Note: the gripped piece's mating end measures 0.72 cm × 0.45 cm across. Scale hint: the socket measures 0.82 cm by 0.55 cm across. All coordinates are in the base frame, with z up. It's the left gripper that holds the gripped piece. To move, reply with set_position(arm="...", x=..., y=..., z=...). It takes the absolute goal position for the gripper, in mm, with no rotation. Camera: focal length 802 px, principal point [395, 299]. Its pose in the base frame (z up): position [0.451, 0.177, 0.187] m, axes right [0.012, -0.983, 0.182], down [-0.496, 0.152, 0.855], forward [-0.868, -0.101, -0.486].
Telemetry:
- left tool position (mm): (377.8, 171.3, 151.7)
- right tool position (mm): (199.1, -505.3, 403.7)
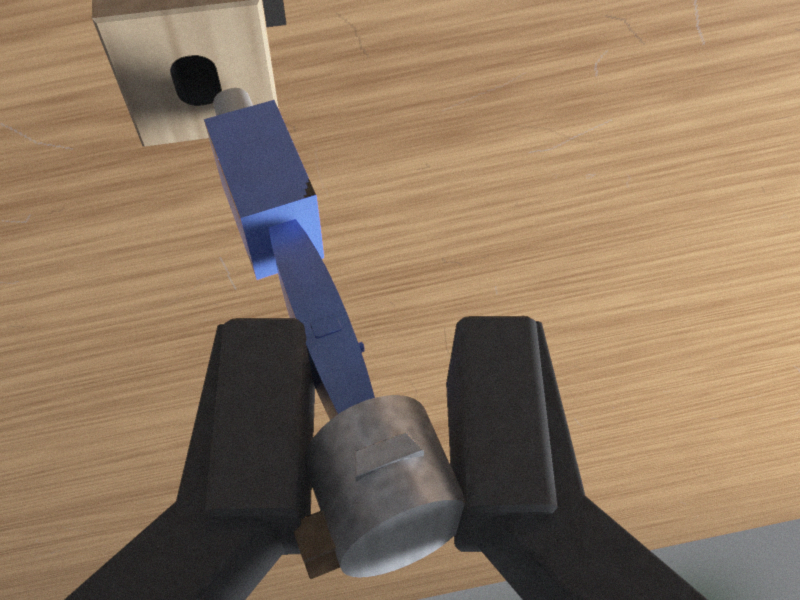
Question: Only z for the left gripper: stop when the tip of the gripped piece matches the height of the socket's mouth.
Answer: set_position(arm="left", x=377.8, y=171.3, z=149.3)
